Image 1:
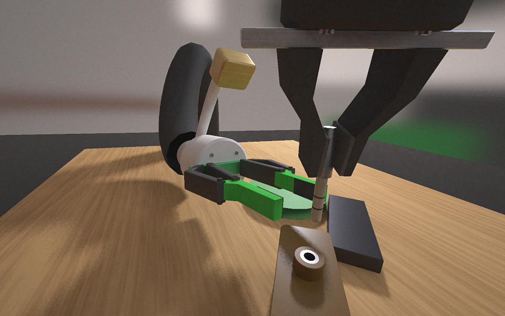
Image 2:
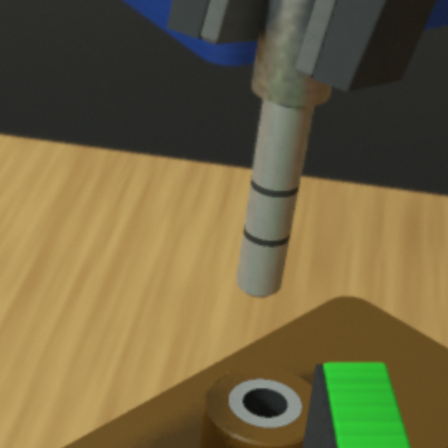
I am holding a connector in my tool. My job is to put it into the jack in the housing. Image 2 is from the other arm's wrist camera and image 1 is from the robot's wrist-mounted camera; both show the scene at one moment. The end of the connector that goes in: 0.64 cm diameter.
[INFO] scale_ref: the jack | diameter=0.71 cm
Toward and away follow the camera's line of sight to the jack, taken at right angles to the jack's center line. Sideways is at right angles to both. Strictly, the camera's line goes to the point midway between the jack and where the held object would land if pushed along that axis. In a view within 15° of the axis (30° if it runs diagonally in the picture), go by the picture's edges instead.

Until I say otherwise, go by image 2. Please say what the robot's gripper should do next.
Move the connector 3 mm right and 3 mm away from the camera. Then slide it straight in.

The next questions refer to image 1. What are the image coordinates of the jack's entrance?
[309, 256]

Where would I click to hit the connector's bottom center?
[315, 220]

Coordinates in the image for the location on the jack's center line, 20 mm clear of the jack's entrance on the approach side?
[314, 229]

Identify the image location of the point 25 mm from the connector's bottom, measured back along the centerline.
[321, 183]

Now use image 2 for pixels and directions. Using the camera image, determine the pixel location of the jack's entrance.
[265, 402]

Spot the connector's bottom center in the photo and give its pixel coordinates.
[257, 288]

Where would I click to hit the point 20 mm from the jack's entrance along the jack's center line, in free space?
[280, 298]

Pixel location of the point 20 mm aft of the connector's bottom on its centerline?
[278, 161]

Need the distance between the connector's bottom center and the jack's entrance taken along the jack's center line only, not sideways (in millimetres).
23

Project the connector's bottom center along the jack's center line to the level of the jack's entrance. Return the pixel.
[241, 413]

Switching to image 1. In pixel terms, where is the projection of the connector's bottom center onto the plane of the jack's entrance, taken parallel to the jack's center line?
[310, 251]
